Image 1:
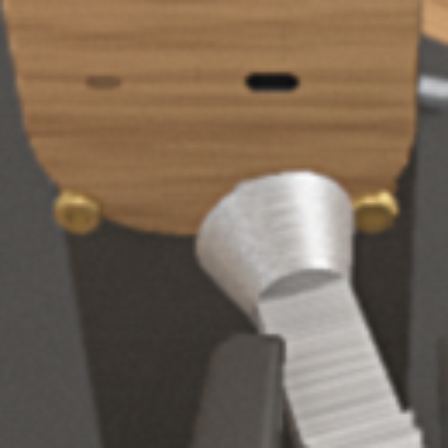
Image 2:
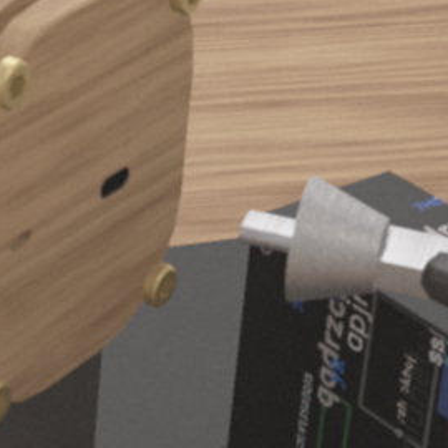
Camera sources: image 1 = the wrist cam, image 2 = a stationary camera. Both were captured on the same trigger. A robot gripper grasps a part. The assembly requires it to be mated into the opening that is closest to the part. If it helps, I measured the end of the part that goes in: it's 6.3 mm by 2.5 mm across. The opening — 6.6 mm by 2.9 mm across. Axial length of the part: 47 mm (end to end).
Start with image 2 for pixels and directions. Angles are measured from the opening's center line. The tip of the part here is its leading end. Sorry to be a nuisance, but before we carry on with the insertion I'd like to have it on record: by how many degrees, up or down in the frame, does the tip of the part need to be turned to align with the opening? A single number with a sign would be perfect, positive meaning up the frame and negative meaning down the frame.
+10°
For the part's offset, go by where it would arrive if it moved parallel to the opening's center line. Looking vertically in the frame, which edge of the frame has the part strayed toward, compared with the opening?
The top edge
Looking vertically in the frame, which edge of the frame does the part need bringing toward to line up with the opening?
The bottom edge
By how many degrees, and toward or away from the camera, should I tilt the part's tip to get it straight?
15 degrees, away from the camera.
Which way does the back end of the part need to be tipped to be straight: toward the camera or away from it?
The back end needs to be tipped toward the camera.
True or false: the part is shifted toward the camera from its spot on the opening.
True
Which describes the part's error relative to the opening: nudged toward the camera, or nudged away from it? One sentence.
It's nudged toward the camera.
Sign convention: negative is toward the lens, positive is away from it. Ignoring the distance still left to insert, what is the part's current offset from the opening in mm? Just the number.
-1.1
